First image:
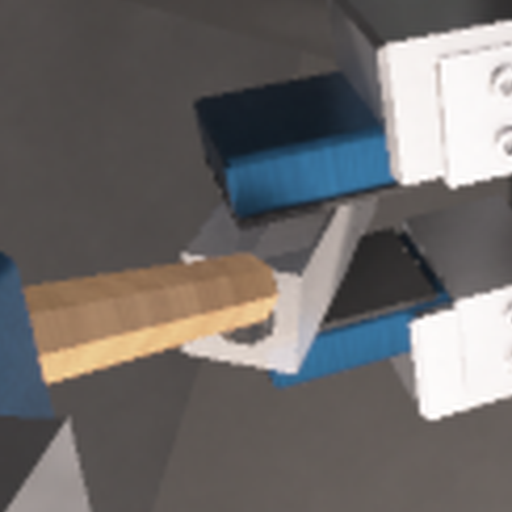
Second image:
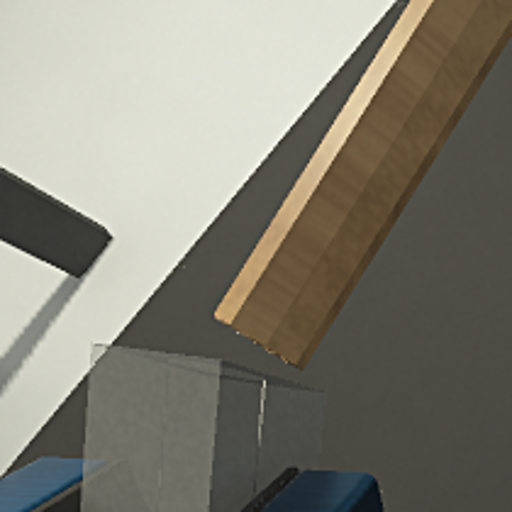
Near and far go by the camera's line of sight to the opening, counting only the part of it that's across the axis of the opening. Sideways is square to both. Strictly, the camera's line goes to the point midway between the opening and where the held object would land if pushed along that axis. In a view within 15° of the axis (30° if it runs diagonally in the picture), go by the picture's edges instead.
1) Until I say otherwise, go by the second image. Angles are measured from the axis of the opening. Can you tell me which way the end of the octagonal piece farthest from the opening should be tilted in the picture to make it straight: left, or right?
Left

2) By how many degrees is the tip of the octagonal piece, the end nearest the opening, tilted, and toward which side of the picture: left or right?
22.3° to the left

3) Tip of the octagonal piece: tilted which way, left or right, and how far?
22.3° to the left

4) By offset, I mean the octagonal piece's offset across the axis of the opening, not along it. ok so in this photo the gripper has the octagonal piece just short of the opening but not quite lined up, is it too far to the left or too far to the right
too far to the right

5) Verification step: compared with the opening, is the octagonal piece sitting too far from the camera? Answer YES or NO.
NO

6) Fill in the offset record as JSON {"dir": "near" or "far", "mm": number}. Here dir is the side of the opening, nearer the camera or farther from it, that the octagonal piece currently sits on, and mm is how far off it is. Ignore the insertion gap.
{"dir": "near", "mm": 4.7}

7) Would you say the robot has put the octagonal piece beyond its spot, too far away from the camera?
No
